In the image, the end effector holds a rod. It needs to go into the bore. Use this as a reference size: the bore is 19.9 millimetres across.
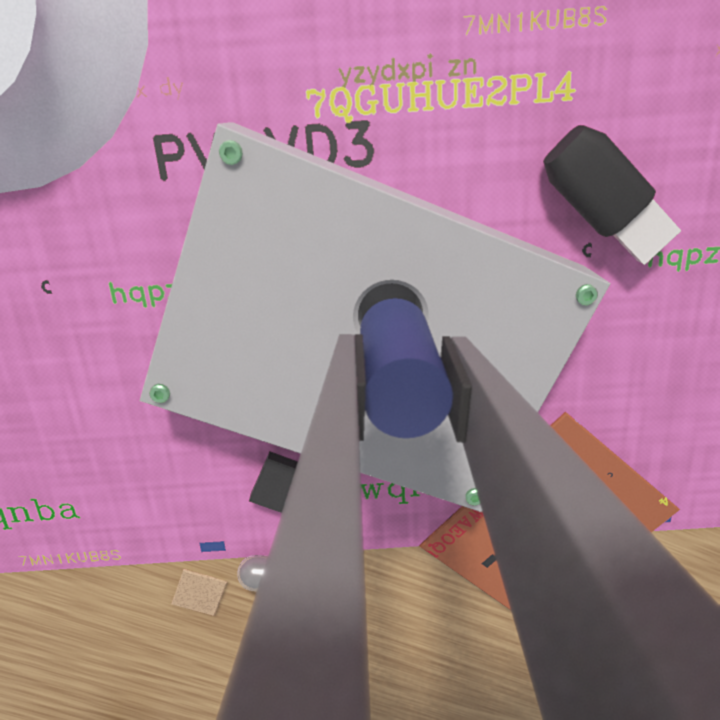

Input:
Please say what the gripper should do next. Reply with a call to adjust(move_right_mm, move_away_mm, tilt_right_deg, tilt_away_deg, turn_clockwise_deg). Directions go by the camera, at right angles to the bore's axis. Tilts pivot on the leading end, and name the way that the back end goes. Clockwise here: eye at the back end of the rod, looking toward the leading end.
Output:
adjust(0.0, 0.0, 0, 0, 0)
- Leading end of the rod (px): [394, 331]
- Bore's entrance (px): [390, 316]
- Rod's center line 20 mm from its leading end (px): [399, 358]
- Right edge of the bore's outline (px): [423, 309]
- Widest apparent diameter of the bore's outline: 66 px
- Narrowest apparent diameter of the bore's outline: 62 px
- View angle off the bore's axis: 19°
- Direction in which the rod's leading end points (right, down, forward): [-0.02, -0.39, 0.92]
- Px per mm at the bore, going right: 3.3
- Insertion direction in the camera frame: [-0.02, -0.39, 0.92]
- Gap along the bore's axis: 13 mm
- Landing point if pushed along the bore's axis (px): [390, 316]
